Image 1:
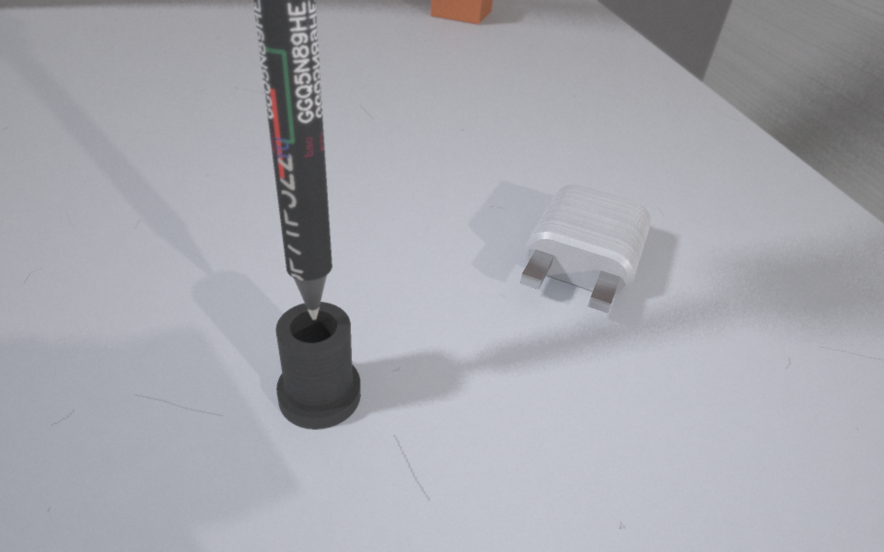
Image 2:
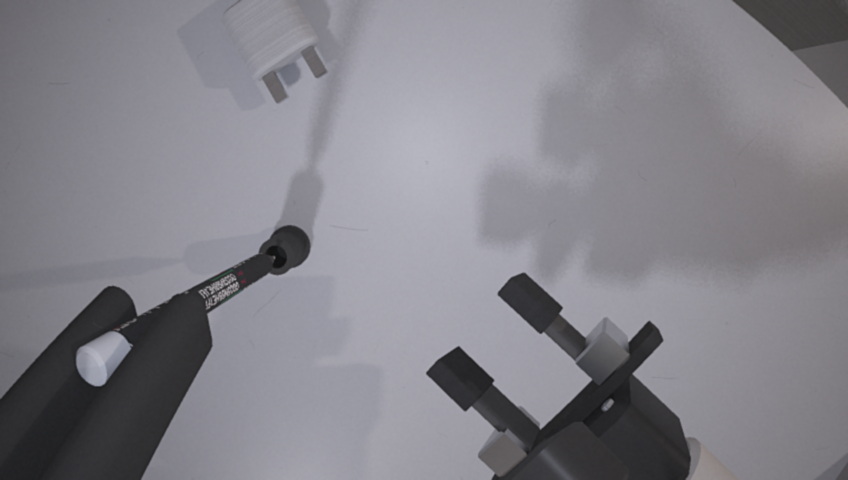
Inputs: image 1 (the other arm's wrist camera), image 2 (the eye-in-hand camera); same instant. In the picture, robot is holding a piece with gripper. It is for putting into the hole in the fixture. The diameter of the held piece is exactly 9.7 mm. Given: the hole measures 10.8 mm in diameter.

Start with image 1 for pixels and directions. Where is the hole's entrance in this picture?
[313, 326]
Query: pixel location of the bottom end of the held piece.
[314, 318]
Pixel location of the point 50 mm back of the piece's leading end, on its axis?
[294, 108]
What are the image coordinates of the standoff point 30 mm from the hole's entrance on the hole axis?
[303, 220]
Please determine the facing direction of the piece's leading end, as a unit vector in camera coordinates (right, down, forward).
[-0.06, 0.81, 0.58]
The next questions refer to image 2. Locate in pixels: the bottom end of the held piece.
[274, 257]
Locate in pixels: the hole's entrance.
[275, 257]
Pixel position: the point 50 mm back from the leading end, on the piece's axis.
[225, 285]
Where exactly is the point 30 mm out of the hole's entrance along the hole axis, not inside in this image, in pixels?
[253, 273]
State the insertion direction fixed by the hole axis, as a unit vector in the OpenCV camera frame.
[0.00, -0.19, 0.98]
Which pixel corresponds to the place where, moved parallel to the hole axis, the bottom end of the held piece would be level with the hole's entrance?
[275, 256]
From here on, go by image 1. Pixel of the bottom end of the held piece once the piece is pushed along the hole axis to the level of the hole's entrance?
[314, 325]
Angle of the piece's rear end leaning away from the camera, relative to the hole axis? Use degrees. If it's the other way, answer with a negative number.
3.7
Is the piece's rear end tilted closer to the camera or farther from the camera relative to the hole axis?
farther
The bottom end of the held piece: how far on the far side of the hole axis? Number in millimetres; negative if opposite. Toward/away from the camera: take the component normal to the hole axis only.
0.1
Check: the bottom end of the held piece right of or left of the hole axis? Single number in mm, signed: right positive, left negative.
0.3
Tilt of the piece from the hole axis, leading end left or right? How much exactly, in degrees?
right, 0.1°
